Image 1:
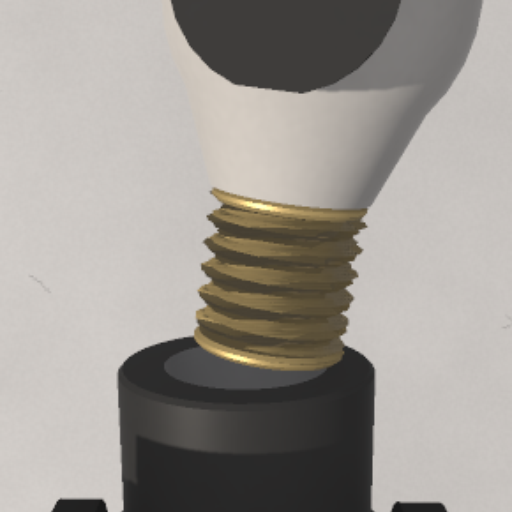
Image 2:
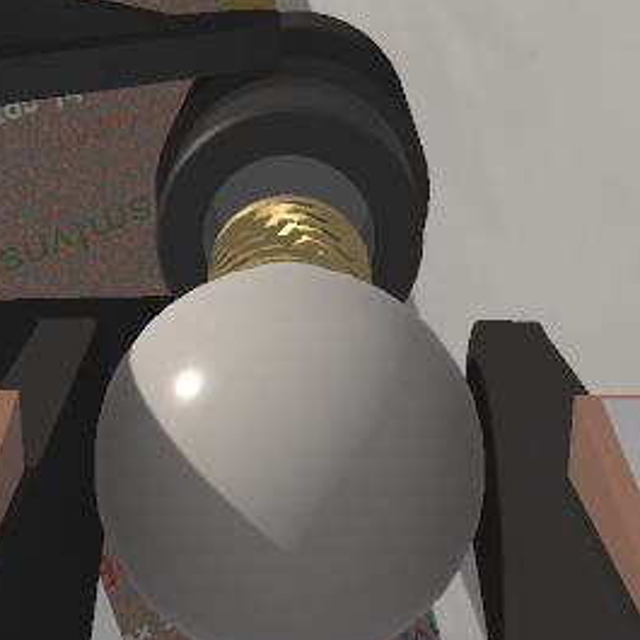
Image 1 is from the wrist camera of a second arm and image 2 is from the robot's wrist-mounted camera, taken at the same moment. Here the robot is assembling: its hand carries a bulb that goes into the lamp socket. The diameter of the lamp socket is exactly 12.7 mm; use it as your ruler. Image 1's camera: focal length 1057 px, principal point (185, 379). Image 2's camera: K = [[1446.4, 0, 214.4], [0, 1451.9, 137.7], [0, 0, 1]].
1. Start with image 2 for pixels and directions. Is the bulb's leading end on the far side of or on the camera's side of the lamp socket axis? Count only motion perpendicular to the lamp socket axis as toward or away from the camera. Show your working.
Image 2: leading end at (289, 266), lamp socket at (288, 239)
Image 1: leading end at (267, 348), lamp socket at (245, 364)
Let g be the gap along the axis, d the offset away from image 2's camera, and s the offset to the right in image 2
s ≈ 0.2 mm
In image 2 it looks 2.0 mm out along the axis: 0.27 g + 0.96 d = 2.0
In image 1 it looks 1.2 mm out along the axis: 0.96 g - 0.05 d + 0.28 s = 1.2
Solving: g = 1.3 mm, d = 1.7 mm
Final answer: far side
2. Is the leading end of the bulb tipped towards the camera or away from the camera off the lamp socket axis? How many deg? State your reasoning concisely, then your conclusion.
If it were straight, the bulb would be seen about 17° from end-on
It's seen about 25° from end-on
Its back end leans 25 - 17 = 8° away from the camera, so its leading end points towards the camera
Final answer: 8 deg towards
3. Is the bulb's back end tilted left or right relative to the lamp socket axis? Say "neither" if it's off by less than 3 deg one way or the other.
neither
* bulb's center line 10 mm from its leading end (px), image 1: (286, 220)
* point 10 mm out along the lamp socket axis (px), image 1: (244, 236)
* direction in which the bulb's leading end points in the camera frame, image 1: [-0.12, 0.94, 0.31]
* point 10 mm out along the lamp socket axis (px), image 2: (285, 280)
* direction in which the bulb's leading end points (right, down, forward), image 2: [0.05, -0.35, 0.94]
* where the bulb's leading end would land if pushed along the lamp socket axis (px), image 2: (289, 261)
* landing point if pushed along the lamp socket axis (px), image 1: (267, 364)
